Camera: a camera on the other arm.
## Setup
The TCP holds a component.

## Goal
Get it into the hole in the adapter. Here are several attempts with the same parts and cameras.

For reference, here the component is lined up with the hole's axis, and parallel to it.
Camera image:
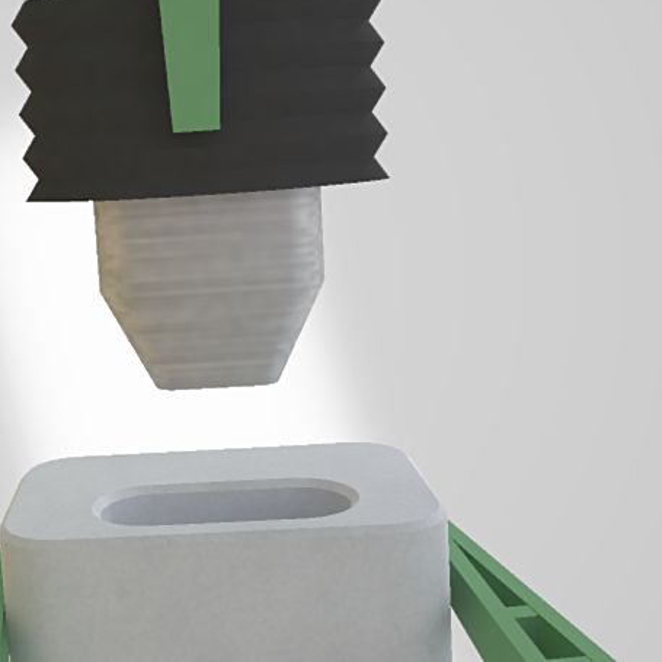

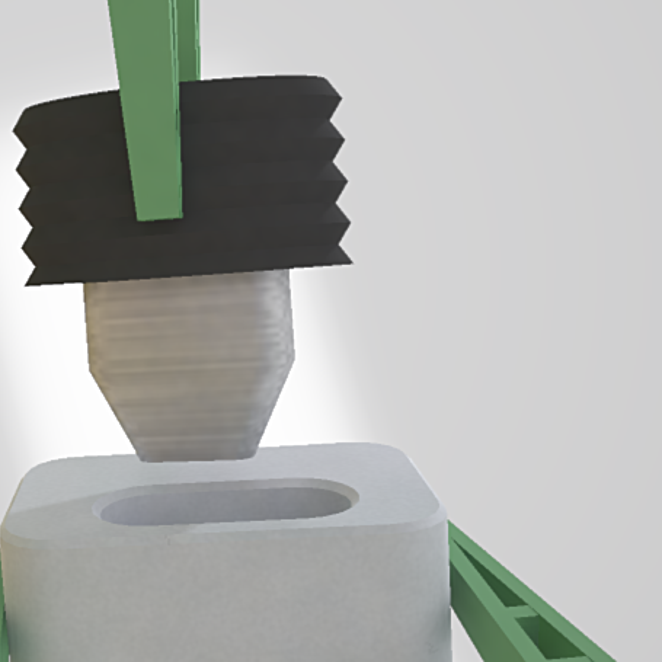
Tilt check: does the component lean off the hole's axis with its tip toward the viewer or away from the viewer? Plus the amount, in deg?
Toward, 7.1°
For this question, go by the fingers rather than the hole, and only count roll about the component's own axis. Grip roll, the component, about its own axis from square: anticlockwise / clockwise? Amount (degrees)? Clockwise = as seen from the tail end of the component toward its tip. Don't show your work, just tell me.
Clockwise, 3.6°
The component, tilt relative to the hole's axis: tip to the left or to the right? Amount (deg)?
Right, 0.6°
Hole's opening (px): (224, 500)

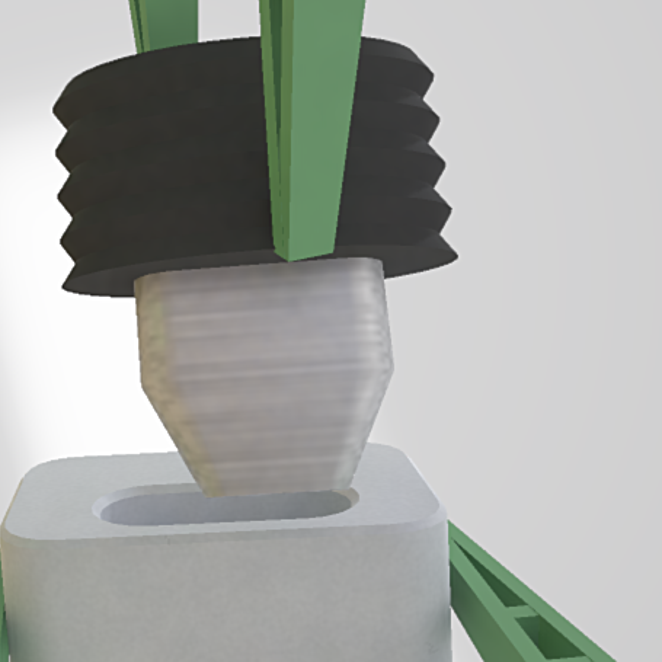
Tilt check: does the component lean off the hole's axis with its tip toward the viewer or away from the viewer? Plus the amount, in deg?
Toward, 20.0°
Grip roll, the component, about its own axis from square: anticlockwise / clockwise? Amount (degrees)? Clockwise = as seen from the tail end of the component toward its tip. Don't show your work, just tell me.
Clockwise, 25.4°
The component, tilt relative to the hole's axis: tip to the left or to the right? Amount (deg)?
Right, 1.6°
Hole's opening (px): (224, 500)

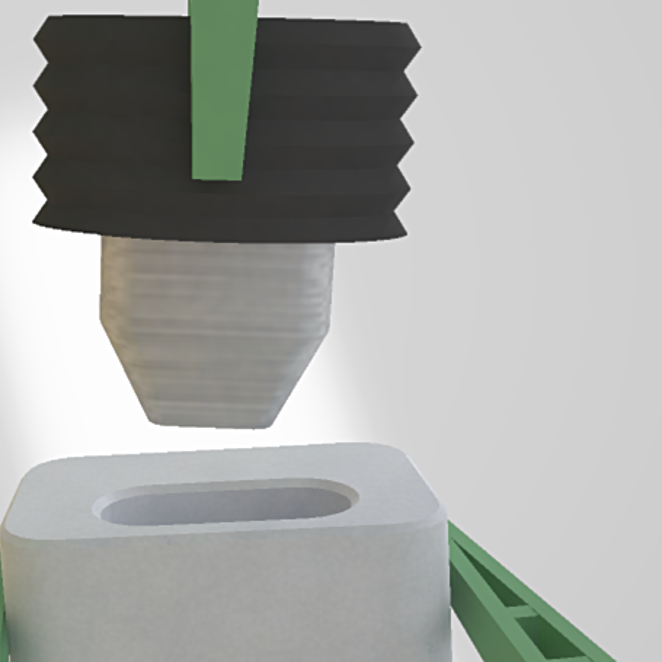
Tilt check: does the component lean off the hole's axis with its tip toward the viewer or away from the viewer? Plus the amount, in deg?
Away, 3.9°
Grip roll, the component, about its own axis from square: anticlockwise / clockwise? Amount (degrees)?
0.0°
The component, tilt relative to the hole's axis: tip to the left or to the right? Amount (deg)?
Left, 5.6°
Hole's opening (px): (224, 500)

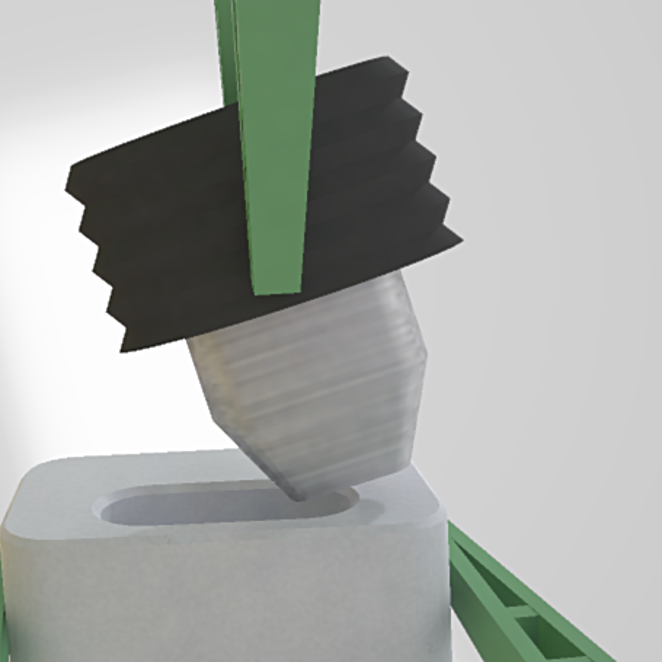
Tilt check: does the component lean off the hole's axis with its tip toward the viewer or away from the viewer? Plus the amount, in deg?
Toward, 2.7°
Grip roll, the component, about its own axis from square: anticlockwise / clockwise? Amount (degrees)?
Anticlockwise, 5.2°
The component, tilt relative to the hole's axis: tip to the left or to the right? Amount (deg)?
Right, 15.2°
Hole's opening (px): (224, 500)

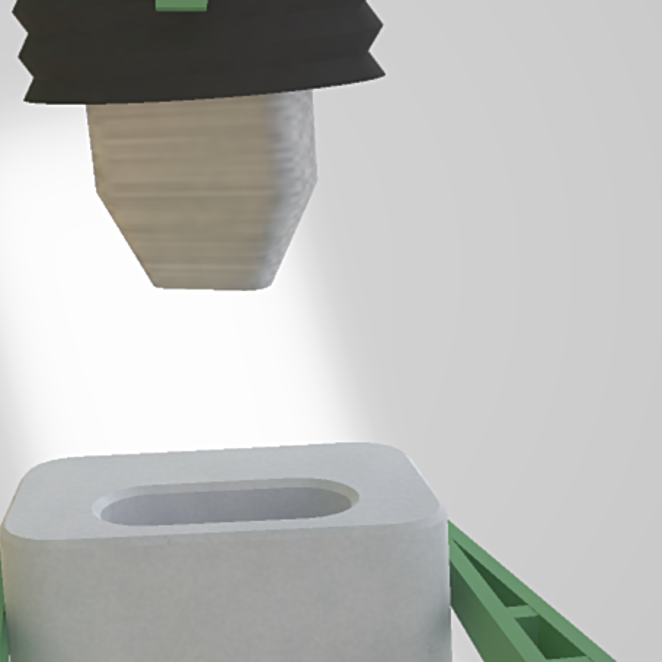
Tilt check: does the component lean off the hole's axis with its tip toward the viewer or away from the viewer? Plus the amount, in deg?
Away, 8.8°
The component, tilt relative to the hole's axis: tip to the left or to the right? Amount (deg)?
Right, 1.6°
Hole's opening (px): (224, 500)

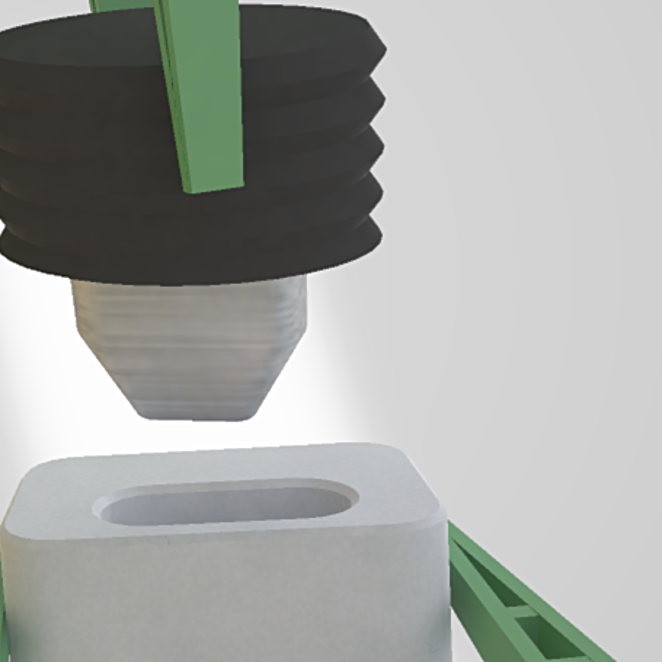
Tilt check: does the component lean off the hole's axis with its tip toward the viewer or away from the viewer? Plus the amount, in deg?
Away, 21.5°
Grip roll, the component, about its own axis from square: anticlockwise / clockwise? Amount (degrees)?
Clockwise, 22.5°
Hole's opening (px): (224, 500)
